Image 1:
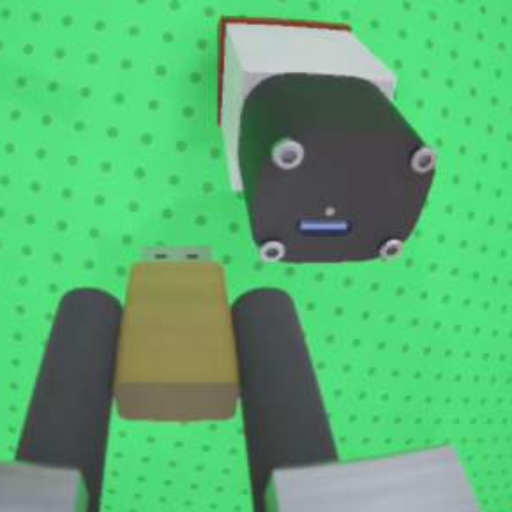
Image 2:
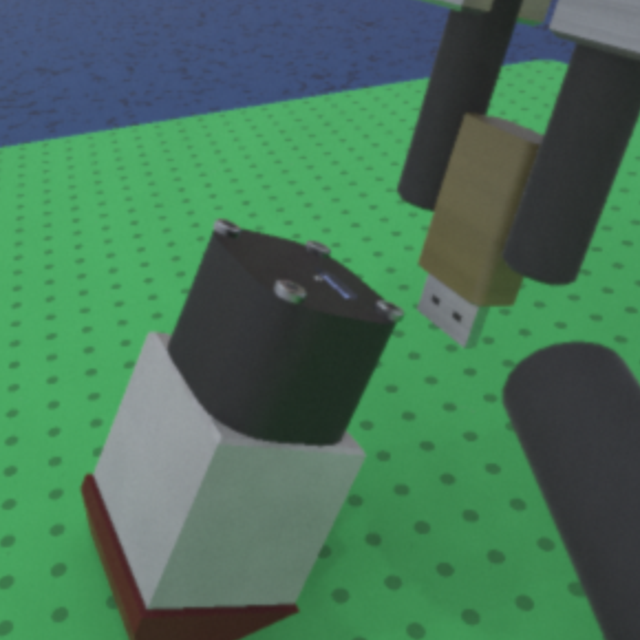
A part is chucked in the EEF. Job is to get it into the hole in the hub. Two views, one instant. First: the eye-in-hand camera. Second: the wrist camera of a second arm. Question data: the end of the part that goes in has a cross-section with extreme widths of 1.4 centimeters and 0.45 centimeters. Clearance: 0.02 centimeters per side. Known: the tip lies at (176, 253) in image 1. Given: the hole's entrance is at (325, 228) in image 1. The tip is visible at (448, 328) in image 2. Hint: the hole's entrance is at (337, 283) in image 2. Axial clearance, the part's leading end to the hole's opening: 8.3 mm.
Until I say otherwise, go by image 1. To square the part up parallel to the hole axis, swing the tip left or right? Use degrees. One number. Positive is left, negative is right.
-3
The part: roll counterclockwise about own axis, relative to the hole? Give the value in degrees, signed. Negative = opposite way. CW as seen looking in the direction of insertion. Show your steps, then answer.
Across its tip, its midline runs from (142, 253) to (210, 253)
Matched to the hole, that would run from (142, 253) to (210, 253)
So it's rolled about 0°
Final answer: 0
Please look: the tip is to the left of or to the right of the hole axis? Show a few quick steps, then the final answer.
Tip at (176, 253), hole at (325, 228)
Gap along the axis ≈ 8.3 mm
Pushed straight in, it lands at (176, 227)
Its miss has a component of 146.8 px left
Scale that way ≈ 4.45 px/mm
Offset = 146.8 / 4.45 = 33.0 mm
Final answer: Left
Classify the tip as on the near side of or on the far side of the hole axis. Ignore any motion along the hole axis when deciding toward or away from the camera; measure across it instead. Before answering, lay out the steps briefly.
Image 1: tip at (176, 253), hole at (325, 228)
Image 2: tip at (448, 328), hole at (337, 283)
Let g be the gap along the axis, d the offset away from image 1's camera, and s the offset to the right in image 1
s ≈ -33.0 mm
In image 1 it looks -5.5 mm out along the axis: 0.7 g + 0.7 d + 0.16 s = -5.5
In image 2 it looks 0.8 mm out along the axis: 0.96 g + 0.22 d + 0.16 s = 0.8
Solving: g = 8.3 mm, d = -8.6 mm
Final answer: Near side
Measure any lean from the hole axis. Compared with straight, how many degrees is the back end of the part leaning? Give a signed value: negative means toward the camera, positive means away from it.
-9°
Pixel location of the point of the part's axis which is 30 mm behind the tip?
(176, 361)
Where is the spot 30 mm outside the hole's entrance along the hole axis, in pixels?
(360, 334)
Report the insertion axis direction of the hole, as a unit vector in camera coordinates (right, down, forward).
[0.00, -0.63, 0.78]
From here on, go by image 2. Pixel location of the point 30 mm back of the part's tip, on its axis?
(500, 175)
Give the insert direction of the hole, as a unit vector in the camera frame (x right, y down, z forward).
[-0.36, 0.90, 0.24]
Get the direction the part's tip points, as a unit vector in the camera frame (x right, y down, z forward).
[-0.21, 0.93, 0.31]
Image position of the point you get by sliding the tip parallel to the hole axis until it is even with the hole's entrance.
(429, 367)
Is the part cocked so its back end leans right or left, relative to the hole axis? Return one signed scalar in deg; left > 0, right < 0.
7
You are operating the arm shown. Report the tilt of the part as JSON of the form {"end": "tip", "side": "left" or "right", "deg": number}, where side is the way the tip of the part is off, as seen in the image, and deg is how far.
{"end": "tip", "side": "right", "deg": 7}
